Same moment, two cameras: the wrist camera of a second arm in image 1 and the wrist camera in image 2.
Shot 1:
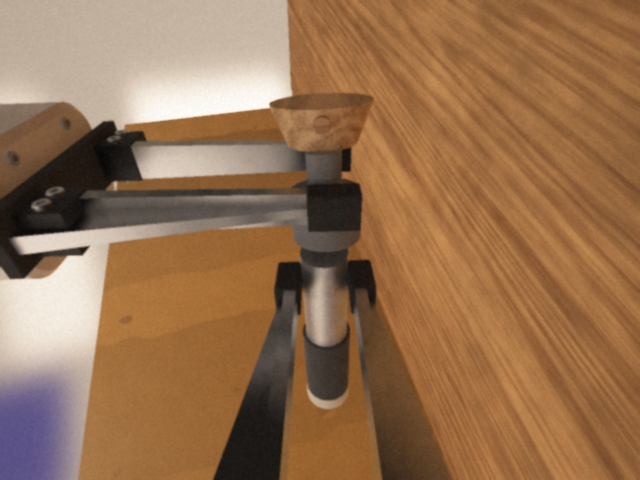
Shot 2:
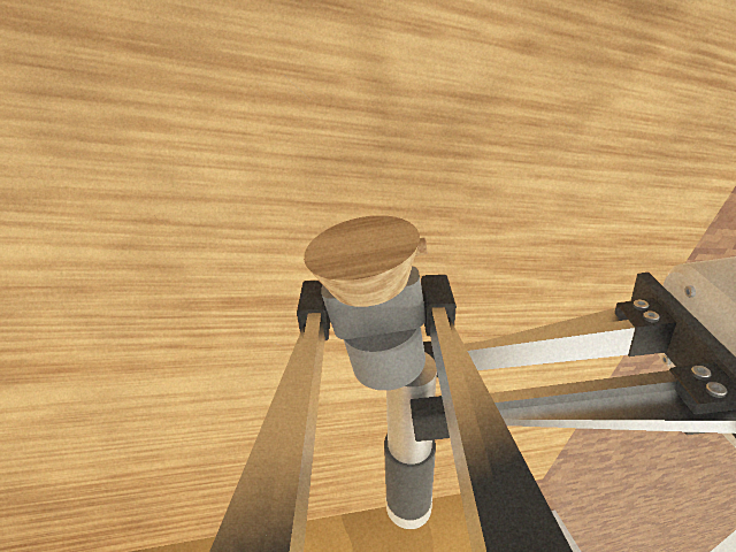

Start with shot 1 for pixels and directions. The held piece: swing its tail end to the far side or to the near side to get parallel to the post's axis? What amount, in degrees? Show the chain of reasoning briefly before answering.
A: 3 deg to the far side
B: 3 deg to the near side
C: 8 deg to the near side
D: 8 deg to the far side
Leading end at x=327, y=234
50 mm back along its center line: x=321, y=120
If it were straight, that would be at x=324, y=126
The difference has a component of 6.9 px to the far side
At about 0.95 px/mm, that's 6.9 / 0.95 = 7.3 mm
Its tail end leans asin(7.3 / 50) = 8° that way, so its leading end points to the near side
=> C
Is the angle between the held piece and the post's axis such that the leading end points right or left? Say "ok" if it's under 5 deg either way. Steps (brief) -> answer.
Leading end at x=327, y=234
50 mm back along its center line: x=321, y=120
If it were straight, that would be at x=324, y=126
The difference has a component of 2.6 px left
At about 2.66 px/mm, that's 2.6 / 2.66 = 1.0 mm
Its tail end leans asin(1.0 / 50) = 1° that way, so its leading end points right
=> ok
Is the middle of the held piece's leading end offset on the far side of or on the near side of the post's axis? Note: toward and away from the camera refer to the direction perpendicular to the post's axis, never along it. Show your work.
Shot 1: leading end at x=327, y=234, post at x=324, y=251
Shot 2: leading end at x=388, y=361, post at x=411, y=367
Let g be the gap along the axis, d the offset away from shot 1's camera, and s the offset to the right in shot 1
s ≈ 1.5 mm
In shot 1 it looks 7.6 mm out along the axis: 0.77 g + 0.64 d = 7.6
In shot 2 it looks -9.3 mm across the axis (right is positive): -0.99 d - 0.1 s = -9.3
Solving: g = 2.2 mm, d = 9.2 mm
=> Far side
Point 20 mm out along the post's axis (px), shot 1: x=323, y=213
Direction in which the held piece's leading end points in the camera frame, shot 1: [0.05, 0.87, 0.49]
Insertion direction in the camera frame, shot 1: [0.03, 0.79, 0.61]
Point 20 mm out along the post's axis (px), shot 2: x=411, y=330
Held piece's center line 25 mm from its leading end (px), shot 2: x=378, y=316
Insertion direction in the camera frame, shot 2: [0.05, 0.82, 0.56]
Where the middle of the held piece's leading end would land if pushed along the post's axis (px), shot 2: x=388, y=365
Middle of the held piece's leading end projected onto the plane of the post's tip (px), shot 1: x=327, y=239
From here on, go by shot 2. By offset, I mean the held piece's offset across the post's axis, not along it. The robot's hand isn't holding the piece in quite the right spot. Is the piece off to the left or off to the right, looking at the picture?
It's off to the left.
